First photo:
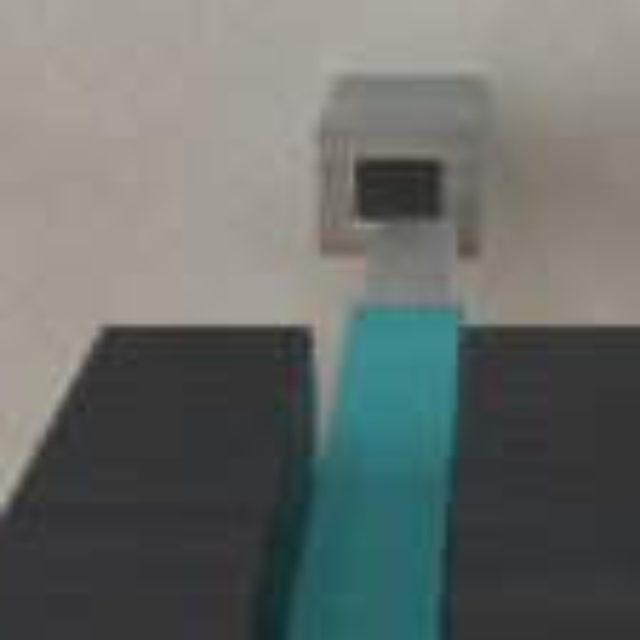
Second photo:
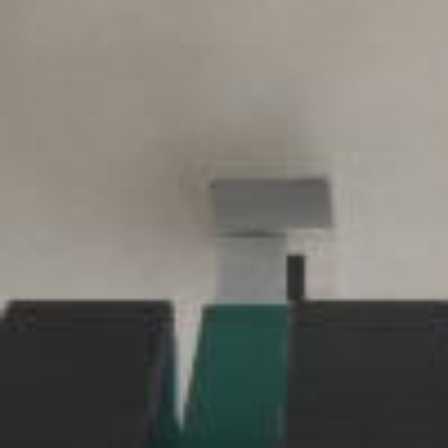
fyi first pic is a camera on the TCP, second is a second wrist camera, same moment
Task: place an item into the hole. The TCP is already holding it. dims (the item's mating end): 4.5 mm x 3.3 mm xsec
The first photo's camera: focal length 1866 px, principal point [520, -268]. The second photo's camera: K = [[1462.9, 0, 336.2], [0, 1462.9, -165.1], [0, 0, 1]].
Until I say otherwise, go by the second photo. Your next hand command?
Swing the item's tail end 2.1° right and 2.1° farther from the camera, pivoting on its leading end. Move the item 1.2 mm right and 2.6 mm farther from the camera. Then push it straight in.
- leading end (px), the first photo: [416, 244]
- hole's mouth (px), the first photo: [398, 191]
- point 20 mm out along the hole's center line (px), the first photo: [355, 371]
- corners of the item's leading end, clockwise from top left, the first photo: [376, 217], [456, 217], [456, 270], [377, 270]
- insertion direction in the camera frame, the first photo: [0.04, -0.18, 0.98]
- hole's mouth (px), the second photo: [271, 279]
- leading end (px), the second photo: [255, 256]
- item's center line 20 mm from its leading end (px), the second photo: [237, 423]
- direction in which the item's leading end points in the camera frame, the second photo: [0.00, -0.22, 0.98]
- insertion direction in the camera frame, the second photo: [-0.04, -0.26, 0.97]
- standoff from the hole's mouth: 1.2 mm
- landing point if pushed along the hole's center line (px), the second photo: [255, 247]
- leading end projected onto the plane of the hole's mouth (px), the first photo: [418, 235]
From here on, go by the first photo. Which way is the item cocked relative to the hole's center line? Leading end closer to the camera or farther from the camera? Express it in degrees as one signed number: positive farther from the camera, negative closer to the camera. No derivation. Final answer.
-1.7
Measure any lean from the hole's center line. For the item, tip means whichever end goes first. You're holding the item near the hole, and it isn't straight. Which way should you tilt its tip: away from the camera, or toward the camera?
away
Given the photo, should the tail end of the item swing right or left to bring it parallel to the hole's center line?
left
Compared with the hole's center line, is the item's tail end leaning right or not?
yes
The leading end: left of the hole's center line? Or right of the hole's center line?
right
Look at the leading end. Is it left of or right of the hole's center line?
right
